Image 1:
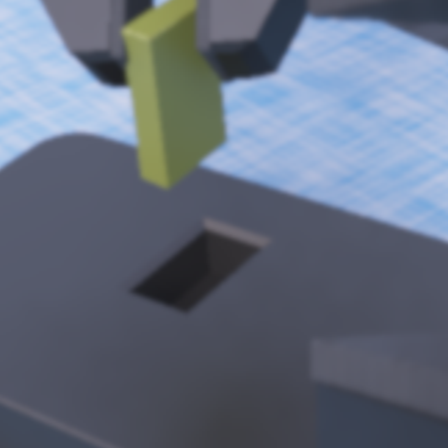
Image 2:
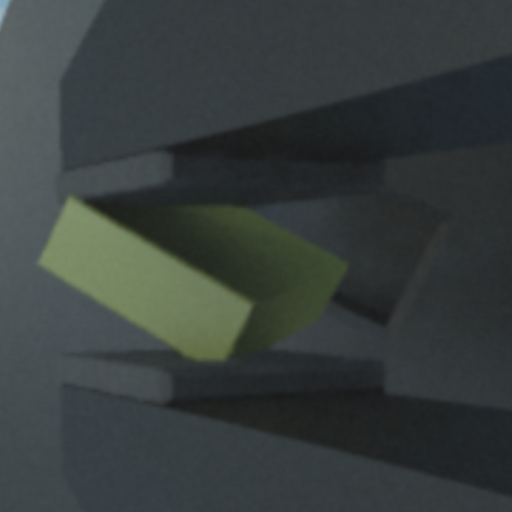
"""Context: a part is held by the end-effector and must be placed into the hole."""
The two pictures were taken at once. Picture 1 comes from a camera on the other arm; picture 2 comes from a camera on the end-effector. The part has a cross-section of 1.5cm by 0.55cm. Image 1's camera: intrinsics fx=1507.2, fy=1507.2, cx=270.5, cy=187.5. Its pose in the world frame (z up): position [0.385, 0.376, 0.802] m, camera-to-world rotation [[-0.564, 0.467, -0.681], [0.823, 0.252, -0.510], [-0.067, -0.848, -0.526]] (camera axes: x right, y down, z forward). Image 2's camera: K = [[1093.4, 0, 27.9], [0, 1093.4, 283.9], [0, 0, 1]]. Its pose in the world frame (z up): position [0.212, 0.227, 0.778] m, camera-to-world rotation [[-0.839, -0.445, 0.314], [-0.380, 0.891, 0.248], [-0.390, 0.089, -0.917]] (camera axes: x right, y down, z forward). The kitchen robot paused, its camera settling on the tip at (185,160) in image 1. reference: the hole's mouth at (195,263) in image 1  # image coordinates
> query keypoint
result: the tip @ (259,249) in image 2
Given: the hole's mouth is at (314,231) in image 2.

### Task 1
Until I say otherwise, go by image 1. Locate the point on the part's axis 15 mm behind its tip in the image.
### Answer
(176,81)
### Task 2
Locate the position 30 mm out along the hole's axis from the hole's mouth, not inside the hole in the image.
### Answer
(178,107)
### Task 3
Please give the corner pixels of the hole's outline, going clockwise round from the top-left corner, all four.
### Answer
(126,286), (205,222), (262,241), (185,307)
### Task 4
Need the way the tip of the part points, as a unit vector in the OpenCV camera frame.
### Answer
[0.06, 0.79, 0.60]
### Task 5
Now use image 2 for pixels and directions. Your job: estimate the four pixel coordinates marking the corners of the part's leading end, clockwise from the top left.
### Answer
(202,183), (349,264), (319,318), (175,236)
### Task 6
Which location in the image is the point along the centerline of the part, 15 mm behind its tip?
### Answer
(203,265)
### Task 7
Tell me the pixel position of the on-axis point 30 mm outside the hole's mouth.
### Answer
(258,248)
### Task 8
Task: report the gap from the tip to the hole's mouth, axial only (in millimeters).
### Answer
21.2
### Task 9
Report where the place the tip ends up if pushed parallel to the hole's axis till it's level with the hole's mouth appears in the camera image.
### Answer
(298,238)
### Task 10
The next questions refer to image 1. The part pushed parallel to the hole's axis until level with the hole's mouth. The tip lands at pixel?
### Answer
(197,269)
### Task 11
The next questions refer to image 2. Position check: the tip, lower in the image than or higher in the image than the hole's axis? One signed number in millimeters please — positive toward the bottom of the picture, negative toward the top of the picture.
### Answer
0.7
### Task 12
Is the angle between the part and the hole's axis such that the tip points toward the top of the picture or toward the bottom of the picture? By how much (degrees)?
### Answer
1° up
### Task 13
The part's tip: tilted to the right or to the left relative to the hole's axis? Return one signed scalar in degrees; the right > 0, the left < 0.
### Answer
5
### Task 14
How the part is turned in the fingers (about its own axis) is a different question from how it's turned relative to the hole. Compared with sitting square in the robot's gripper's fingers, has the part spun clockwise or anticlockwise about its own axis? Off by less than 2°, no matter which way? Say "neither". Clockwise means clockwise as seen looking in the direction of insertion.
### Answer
clockwise
